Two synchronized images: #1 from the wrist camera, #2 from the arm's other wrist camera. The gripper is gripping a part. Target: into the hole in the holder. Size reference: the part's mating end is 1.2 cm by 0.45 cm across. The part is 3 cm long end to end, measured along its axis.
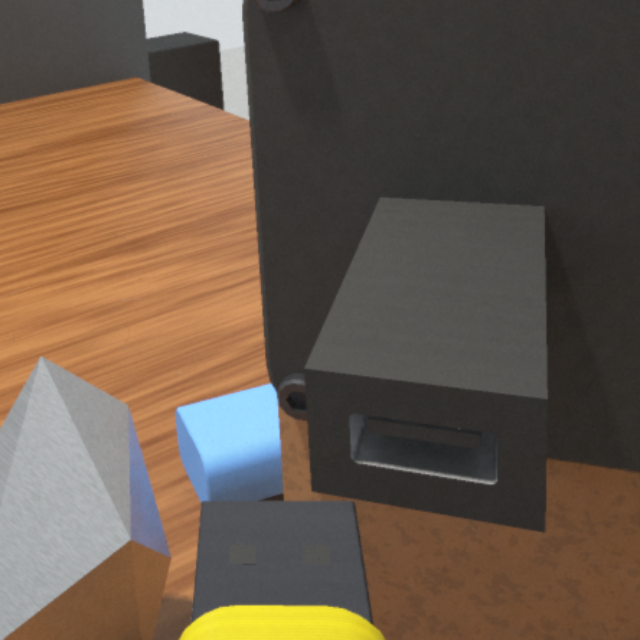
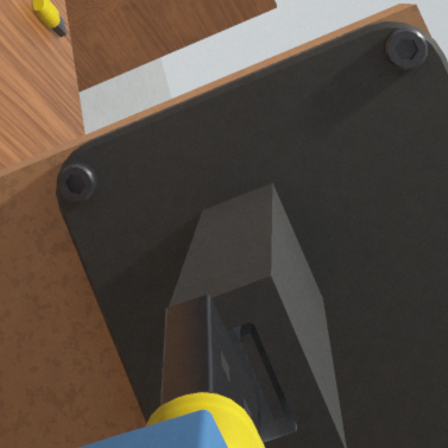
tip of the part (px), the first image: [278, 522]
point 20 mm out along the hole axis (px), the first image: [385, 634]

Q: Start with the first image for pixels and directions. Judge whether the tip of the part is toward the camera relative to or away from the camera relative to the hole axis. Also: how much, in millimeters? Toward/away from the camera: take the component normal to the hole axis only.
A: 2 mm away

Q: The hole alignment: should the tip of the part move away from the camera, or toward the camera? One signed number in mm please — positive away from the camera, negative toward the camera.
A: -2
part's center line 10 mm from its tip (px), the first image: [281, 630]
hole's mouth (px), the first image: [421, 448]
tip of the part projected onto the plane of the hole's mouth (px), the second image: [220, 299]
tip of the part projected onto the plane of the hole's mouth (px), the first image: [313, 431]
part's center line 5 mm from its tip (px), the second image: [212, 390]

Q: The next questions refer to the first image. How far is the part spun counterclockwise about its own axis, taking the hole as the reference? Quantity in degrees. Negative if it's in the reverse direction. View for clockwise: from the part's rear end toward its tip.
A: -2
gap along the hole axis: 12 mm

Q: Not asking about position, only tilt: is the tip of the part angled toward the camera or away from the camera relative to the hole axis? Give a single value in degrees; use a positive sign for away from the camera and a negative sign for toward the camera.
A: 4
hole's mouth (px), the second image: [254, 382]
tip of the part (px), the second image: [211, 349]

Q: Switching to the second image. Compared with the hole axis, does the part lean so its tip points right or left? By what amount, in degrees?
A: 8° left

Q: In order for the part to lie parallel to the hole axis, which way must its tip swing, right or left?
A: right
